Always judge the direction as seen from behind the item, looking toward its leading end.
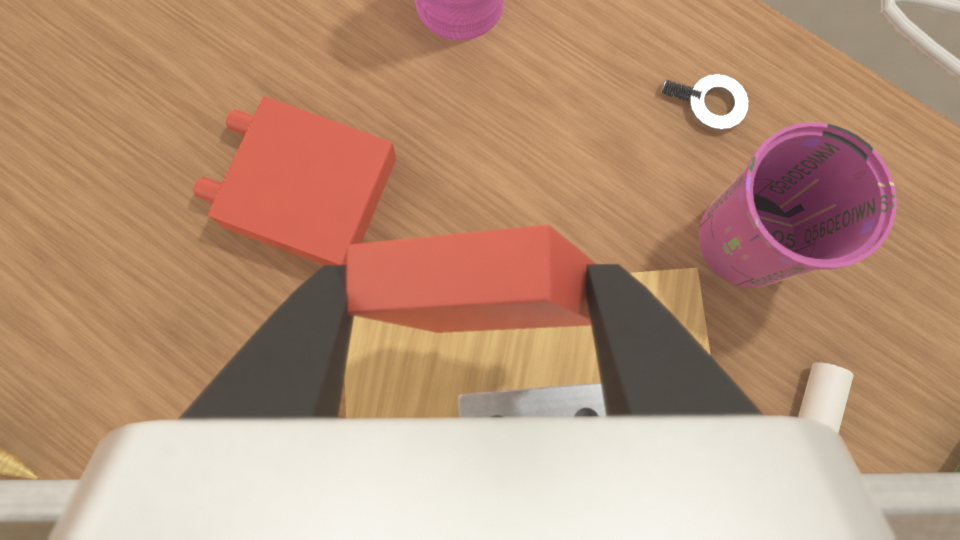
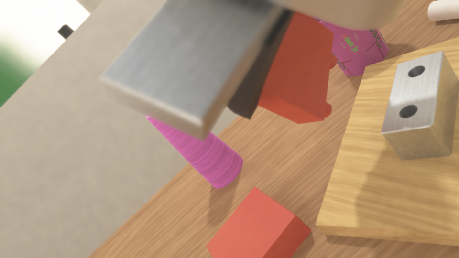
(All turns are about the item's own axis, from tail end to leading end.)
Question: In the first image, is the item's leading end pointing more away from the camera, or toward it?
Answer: away

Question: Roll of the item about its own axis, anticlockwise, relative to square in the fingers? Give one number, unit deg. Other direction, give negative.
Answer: 0.2

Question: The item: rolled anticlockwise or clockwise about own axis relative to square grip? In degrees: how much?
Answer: 0.2 deg anticlockwise
